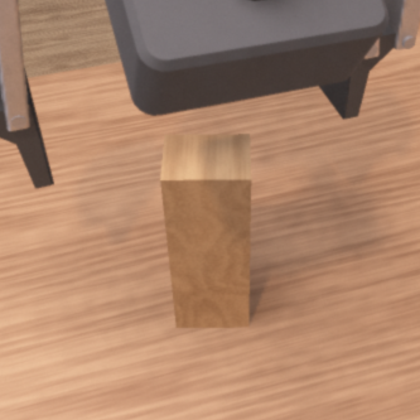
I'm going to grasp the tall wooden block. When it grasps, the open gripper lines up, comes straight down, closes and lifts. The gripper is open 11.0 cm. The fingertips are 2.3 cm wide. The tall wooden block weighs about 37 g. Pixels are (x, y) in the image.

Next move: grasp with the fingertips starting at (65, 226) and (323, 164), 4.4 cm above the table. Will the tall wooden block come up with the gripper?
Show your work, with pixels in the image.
Way in: clear.
The fingers overlap it by 3.9 cm from their tips.
They meet a corner or a slope.
That's too steep for friction to hold.
Answer: No.
